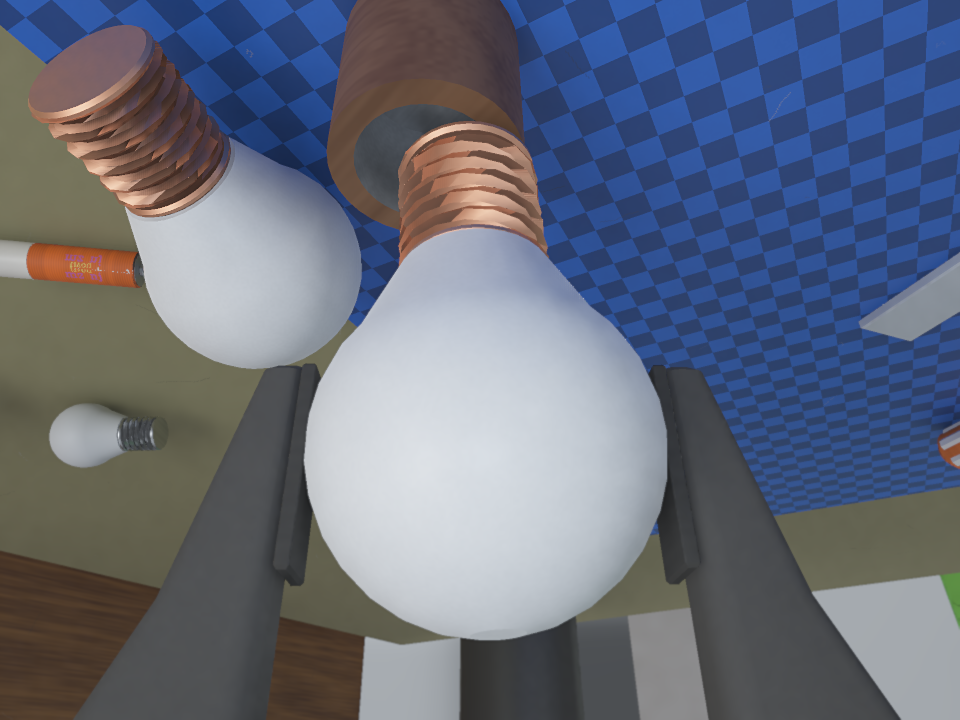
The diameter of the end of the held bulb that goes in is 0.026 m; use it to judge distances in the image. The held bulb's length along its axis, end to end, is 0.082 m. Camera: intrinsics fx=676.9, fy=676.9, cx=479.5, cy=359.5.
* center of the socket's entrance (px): (427, 165)
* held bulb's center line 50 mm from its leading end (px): (483, 408)
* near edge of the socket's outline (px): (426, 104)
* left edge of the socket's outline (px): (354, 163)
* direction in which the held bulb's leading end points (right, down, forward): [-0.06, -0.85, 0.53]
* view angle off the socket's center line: 42 degrees
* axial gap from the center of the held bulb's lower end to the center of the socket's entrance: 1.7 mm
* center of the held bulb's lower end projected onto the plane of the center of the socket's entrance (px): (467, 167)
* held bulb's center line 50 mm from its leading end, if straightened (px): (467, 408)
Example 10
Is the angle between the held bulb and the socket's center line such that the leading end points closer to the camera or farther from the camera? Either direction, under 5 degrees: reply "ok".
ok
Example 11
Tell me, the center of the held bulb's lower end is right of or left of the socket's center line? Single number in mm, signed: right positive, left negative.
7.6
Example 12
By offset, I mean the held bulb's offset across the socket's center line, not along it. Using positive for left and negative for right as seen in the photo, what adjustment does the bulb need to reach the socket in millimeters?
+7.6 mm
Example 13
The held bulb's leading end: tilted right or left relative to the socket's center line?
left
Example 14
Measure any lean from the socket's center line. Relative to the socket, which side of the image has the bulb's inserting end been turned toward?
Left
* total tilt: 3 degrees
